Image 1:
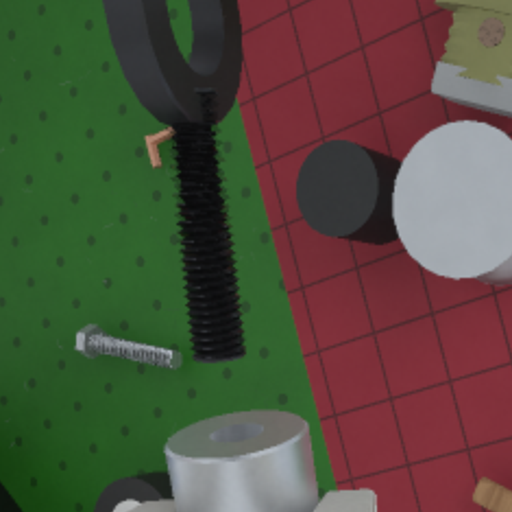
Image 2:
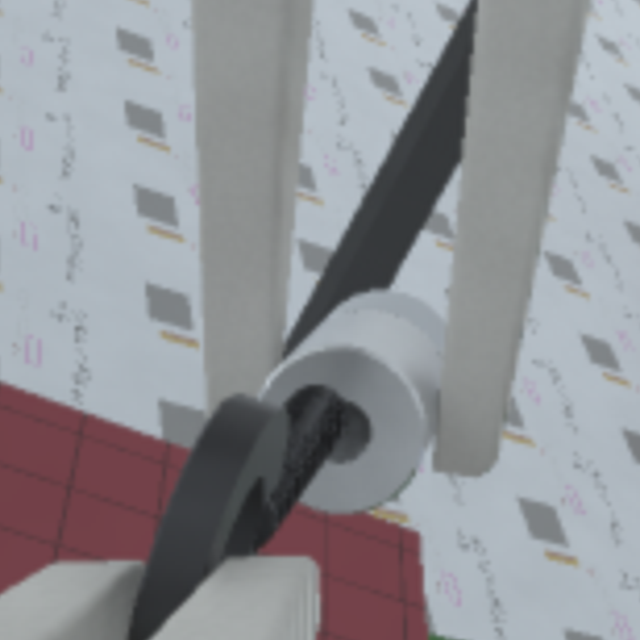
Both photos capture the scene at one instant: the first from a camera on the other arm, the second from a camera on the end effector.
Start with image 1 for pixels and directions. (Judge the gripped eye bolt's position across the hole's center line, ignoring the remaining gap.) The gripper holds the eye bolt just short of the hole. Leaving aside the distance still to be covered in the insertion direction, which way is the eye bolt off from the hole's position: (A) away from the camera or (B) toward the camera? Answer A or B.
B

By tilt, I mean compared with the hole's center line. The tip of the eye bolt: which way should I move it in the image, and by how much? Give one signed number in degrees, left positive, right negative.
-3°

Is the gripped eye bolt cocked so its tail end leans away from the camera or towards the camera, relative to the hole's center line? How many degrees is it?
2° away

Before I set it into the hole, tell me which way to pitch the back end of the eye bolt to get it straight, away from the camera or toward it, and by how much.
Toward the camera by 2°
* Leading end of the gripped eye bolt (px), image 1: (219, 357)
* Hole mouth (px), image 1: (237, 432)
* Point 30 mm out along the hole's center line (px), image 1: (193, 173)
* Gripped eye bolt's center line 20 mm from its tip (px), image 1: (198, 171)
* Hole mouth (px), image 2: (339, 431)
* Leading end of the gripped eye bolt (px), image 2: (317, 415)
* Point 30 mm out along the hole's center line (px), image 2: (278, 520)
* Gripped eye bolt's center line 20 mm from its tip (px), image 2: (263, 484)
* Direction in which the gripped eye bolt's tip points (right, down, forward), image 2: [0.04, -0.24, 0.97]
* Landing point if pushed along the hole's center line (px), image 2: (336, 391)
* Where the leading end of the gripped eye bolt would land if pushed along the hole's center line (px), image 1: (234, 444)

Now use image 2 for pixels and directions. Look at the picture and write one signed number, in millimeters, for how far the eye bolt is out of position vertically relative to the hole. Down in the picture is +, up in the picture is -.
-3.9 mm

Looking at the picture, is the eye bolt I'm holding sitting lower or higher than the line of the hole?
higher
